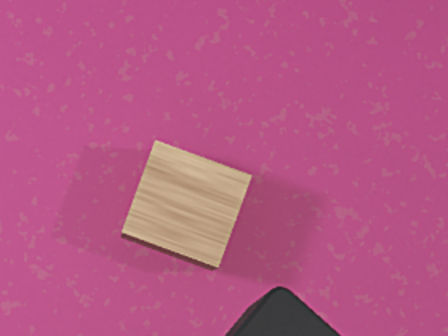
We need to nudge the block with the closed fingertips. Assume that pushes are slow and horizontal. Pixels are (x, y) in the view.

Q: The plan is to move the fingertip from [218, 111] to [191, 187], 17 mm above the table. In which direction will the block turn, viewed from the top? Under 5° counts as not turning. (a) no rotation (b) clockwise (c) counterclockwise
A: a
